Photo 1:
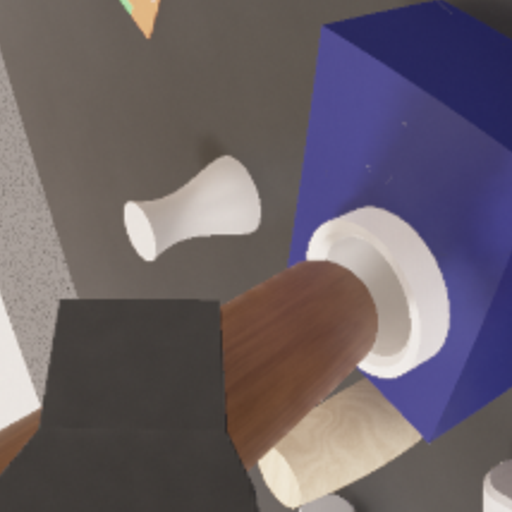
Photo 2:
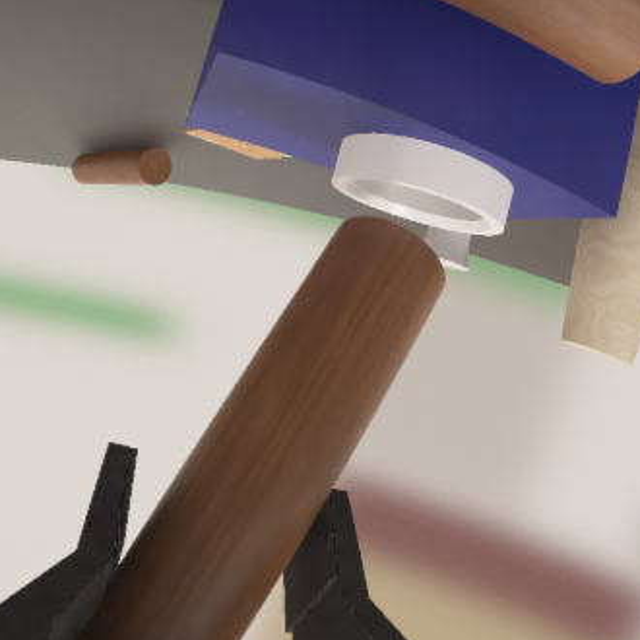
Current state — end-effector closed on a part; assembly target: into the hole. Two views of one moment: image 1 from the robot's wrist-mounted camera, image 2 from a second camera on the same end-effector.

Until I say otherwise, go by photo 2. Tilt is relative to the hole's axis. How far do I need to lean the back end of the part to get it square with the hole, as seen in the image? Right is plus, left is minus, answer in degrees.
12.3°
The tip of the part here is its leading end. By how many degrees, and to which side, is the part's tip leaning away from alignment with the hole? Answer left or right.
12.3 degrees, right
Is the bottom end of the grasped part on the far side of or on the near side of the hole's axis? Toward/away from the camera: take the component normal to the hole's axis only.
near side
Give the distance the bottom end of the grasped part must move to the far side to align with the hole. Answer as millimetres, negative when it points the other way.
3.2
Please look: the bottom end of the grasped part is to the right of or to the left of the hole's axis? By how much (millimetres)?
2.8 mm left
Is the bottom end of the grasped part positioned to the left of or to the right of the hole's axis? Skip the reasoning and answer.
left
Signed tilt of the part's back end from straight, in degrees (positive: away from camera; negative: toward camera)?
-28.7°
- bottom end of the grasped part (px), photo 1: [322, 317]
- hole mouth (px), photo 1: [360, 300]
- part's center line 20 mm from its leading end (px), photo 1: [285, 344]
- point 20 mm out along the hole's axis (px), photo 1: [295, 332]
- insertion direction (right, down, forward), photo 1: [0.86, -0.39, 0.35]
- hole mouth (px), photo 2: [417, 206]
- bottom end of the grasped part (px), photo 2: [390, 260]
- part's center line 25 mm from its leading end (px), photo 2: [338, 345]
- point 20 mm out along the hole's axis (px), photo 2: [395, 288]
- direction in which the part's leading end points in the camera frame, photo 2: [0.52, -0.83, 0.20]
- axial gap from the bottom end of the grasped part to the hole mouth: 14.4 mm
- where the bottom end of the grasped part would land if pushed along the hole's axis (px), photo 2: [406, 200]
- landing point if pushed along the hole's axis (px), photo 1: [368, 294]
